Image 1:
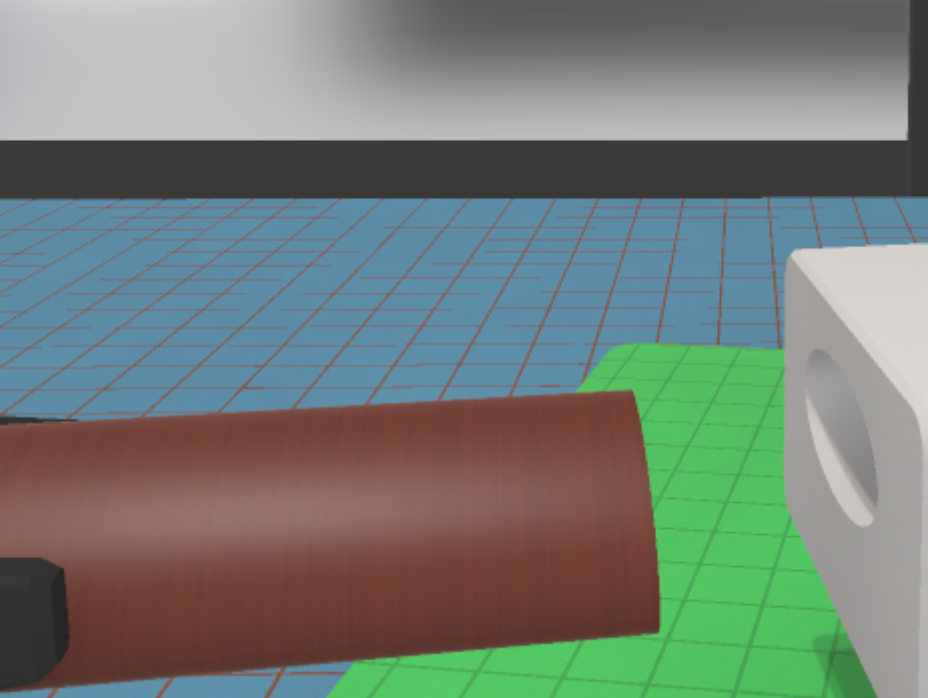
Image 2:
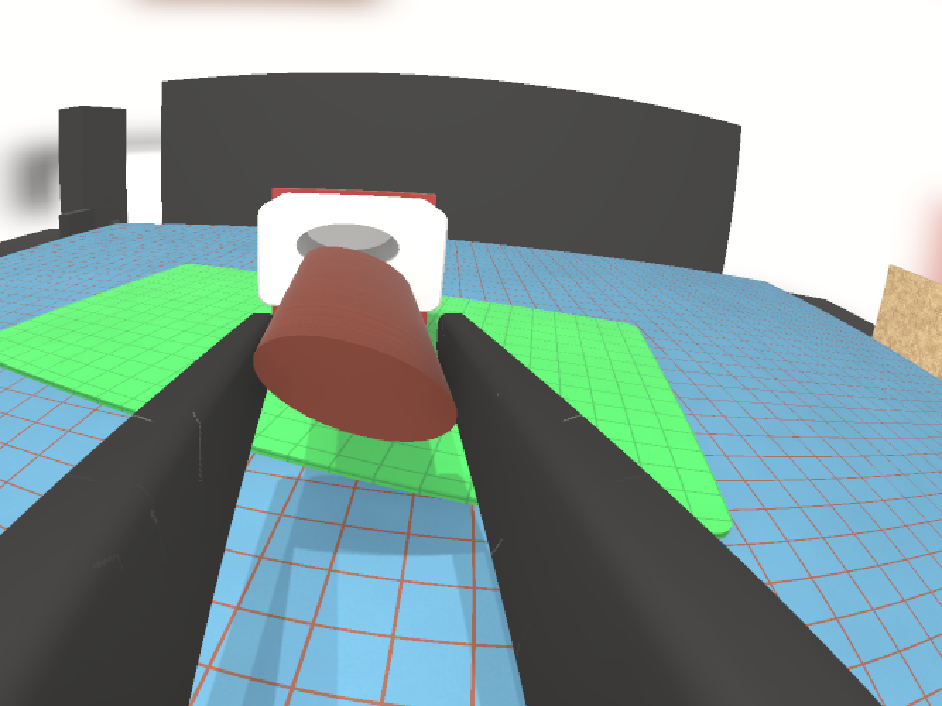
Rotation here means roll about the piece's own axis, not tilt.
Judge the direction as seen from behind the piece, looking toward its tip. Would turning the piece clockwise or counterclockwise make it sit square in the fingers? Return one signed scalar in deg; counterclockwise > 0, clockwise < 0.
21

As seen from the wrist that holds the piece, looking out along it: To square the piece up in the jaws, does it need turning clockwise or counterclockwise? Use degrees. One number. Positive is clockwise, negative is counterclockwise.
-21

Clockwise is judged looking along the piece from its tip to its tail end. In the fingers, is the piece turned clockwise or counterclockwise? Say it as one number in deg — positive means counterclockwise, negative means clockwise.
21

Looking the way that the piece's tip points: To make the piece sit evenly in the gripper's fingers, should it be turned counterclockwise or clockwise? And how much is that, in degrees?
21° counterclockwise
